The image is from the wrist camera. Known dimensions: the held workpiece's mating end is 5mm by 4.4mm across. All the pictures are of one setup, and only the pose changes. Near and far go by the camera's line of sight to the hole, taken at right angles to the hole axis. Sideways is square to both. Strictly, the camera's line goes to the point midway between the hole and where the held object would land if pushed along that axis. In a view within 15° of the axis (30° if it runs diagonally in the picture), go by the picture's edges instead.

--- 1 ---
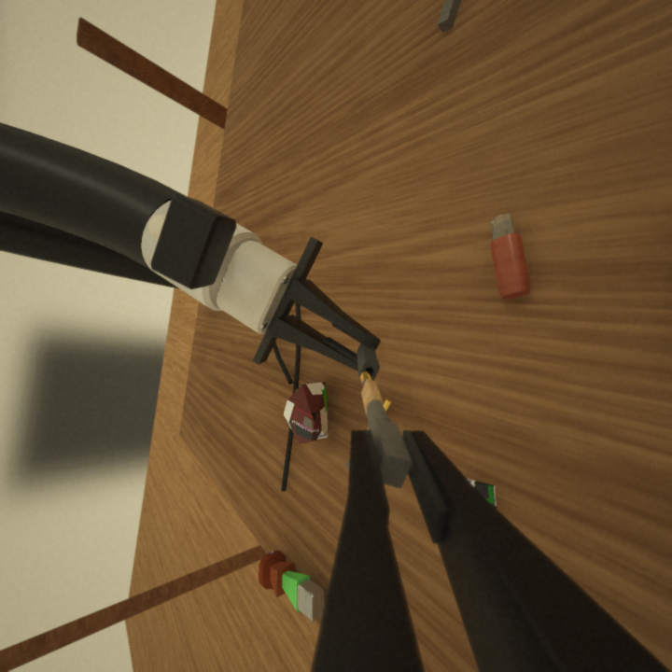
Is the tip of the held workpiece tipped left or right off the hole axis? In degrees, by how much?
left, 3°

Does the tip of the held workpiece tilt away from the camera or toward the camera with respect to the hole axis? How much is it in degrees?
0°

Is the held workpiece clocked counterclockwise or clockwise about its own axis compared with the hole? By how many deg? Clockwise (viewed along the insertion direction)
counterclockwise, 3°

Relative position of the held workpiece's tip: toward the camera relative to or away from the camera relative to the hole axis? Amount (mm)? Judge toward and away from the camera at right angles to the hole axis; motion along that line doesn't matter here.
away, 1.2 mm

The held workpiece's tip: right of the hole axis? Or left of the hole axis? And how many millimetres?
left, 2.7 mm

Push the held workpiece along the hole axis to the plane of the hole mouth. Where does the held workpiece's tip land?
[364, 374]

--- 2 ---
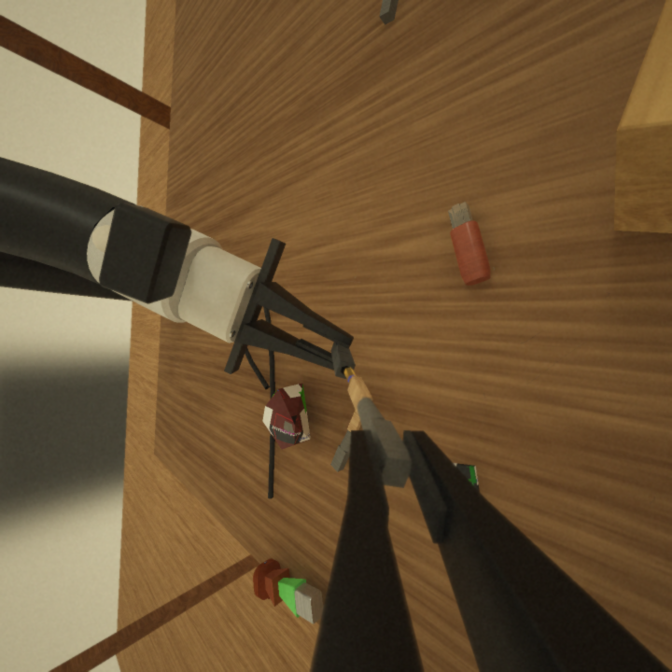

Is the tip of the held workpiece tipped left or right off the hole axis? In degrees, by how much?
left, 4°

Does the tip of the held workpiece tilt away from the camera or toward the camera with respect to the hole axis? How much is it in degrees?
toward, 2°

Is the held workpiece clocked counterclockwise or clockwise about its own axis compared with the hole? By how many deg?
counterclockwise, 1°

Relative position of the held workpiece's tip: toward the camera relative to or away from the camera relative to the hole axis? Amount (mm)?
away, 0.5 mm

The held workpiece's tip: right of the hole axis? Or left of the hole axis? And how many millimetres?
right, 1.6 mm

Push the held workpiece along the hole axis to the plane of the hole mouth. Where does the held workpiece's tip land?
[348, 370]

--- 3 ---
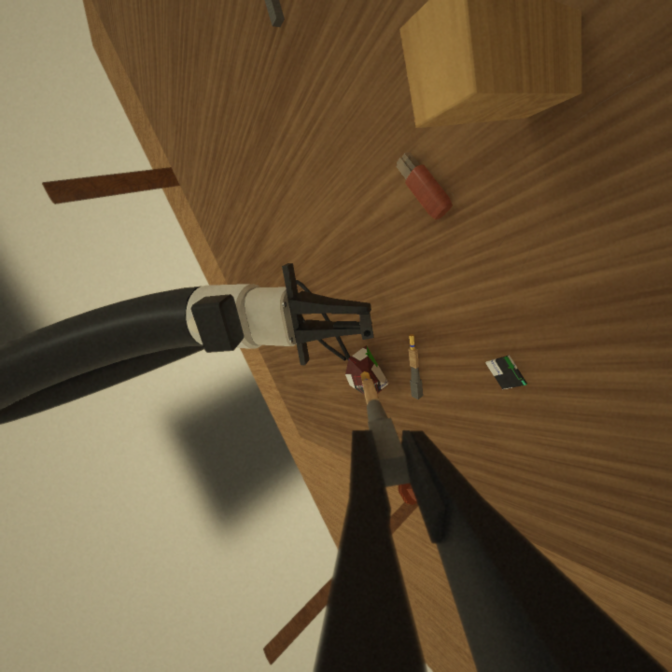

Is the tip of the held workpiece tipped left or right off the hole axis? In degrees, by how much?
left, 5°

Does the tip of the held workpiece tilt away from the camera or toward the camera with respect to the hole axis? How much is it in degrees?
away, 9°

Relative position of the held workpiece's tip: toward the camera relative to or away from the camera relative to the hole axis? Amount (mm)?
toward, 2.2 mm

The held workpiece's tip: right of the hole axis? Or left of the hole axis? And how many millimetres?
left, 3.8 mm

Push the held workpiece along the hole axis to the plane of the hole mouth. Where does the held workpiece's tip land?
[361, 331]

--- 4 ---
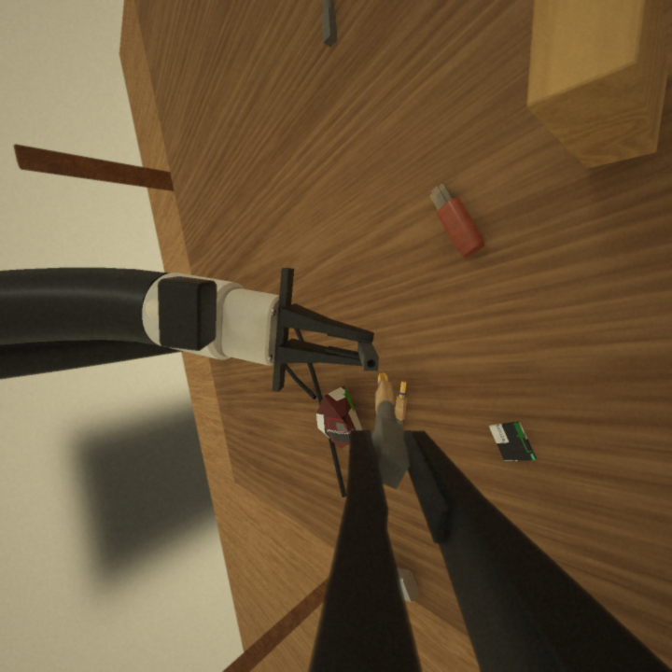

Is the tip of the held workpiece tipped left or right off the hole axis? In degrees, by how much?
right, 7°

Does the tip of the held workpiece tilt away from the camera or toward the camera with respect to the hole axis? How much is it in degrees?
away, 4°

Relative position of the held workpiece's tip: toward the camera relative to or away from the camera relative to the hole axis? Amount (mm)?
away, 1.4 mm

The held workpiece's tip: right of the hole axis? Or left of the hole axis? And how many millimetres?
right, 3.1 mm

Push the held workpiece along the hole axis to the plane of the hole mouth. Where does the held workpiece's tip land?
[376, 363]

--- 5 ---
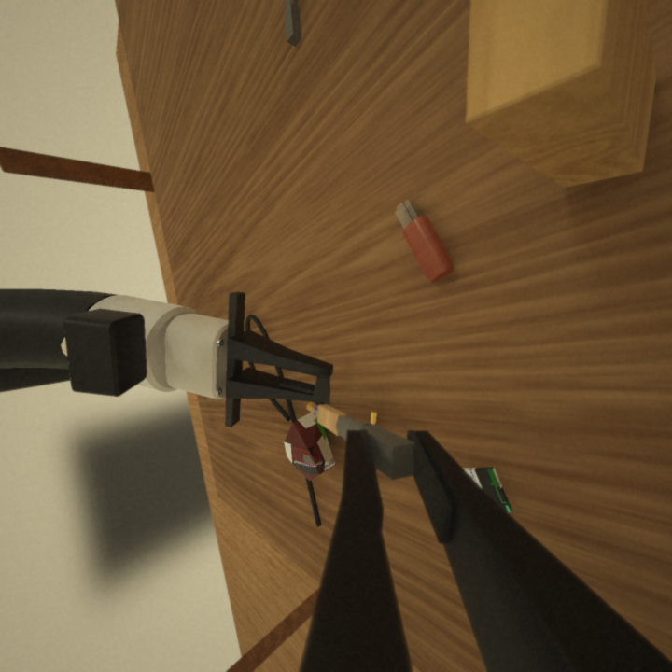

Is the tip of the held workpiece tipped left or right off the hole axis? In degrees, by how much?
left, 23°

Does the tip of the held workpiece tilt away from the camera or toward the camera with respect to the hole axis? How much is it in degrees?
away, 17°

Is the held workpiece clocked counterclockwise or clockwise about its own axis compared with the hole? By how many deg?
clockwise, 5°

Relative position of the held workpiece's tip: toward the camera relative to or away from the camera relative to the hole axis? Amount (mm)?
toward, 1.1 mm

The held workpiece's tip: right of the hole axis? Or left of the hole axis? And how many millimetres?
left, 6.0 mm

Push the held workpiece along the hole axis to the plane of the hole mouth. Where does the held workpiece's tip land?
[310, 404]

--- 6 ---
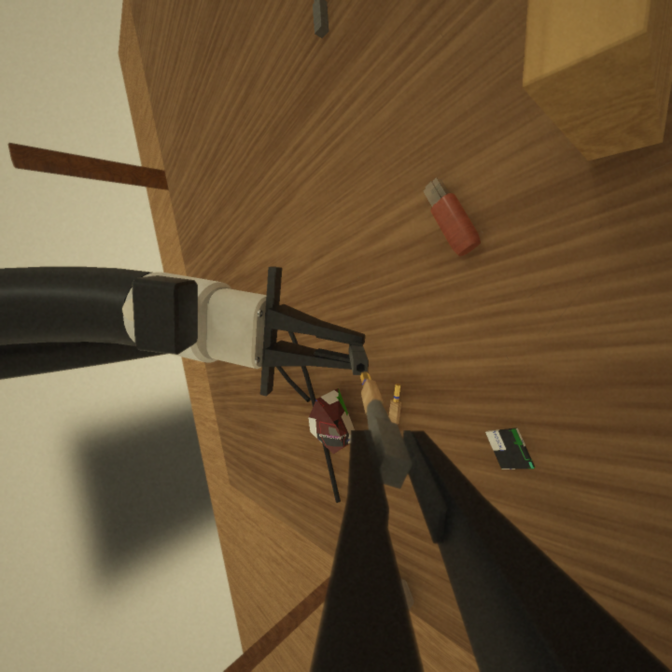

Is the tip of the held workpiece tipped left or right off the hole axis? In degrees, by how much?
0°

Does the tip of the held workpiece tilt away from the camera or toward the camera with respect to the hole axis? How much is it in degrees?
0°

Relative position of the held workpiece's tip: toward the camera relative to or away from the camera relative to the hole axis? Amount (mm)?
away, 0.8 mm

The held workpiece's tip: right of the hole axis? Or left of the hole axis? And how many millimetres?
right, 1.0 mm

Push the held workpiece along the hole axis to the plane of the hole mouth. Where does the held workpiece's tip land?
[362, 368]

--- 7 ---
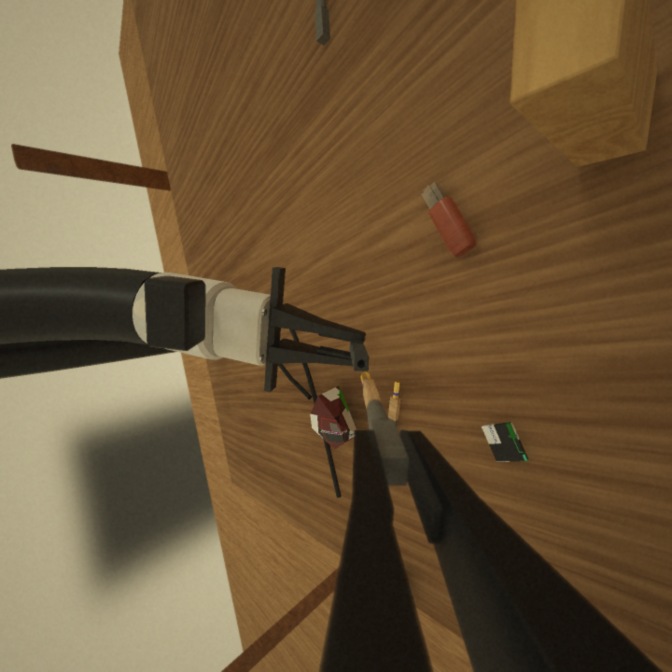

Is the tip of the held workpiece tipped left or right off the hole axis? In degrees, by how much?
0°

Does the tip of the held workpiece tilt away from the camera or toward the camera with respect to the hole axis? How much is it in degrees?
0°

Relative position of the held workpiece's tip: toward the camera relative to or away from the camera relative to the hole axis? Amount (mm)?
0.0 mm

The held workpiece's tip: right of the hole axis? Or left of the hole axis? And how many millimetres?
0.0 mm

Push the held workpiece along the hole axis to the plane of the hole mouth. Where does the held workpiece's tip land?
[361, 363]

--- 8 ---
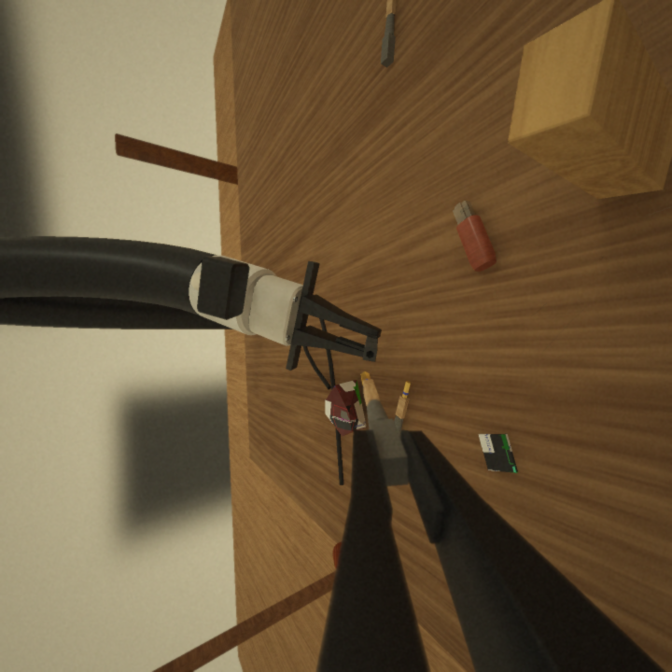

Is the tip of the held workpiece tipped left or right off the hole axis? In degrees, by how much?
left, 9°

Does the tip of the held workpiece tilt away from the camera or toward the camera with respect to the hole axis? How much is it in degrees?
0°

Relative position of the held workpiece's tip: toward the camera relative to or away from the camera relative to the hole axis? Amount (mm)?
toward, 0.1 mm

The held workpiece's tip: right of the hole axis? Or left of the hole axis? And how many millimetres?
left, 1.4 mm

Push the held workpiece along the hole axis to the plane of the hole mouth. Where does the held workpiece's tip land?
[368, 354]
